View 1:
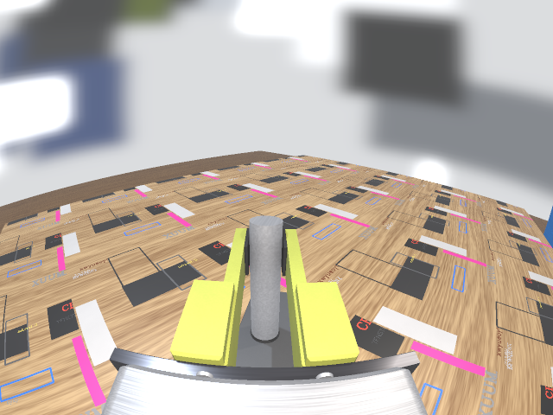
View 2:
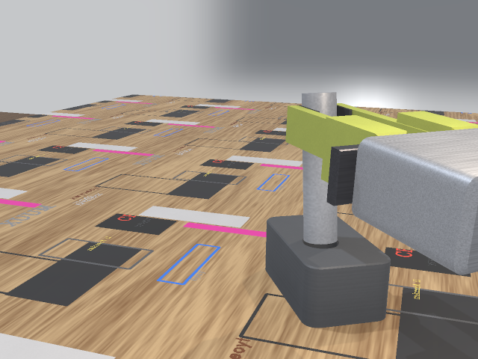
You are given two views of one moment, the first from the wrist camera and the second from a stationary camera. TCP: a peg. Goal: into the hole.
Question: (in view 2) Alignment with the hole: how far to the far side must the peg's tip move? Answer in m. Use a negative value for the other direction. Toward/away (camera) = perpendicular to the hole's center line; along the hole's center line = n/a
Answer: -0.0001
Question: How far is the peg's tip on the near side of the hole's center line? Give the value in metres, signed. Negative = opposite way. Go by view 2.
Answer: -0.0001
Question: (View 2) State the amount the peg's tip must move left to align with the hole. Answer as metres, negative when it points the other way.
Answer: -0.0001
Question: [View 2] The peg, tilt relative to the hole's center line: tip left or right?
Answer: Right
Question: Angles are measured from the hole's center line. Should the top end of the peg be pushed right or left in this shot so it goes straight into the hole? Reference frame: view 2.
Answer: Right.
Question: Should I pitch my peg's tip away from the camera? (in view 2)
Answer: Yes.
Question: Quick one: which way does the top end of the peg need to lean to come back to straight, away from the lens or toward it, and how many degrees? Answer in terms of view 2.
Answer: Toward the lens, 5.1°
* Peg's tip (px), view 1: (265, 331)
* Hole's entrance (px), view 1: (265, 332)
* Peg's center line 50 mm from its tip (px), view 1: (265, 271)
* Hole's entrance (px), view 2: (320, 241)
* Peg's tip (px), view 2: (320, 239)
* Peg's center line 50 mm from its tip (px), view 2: (319, 151)
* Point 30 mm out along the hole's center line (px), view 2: (323, 190)
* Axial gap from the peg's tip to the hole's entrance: 0.0012 m
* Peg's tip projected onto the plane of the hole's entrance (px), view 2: (320, 241)
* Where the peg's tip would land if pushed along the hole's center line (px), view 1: (265, 332)
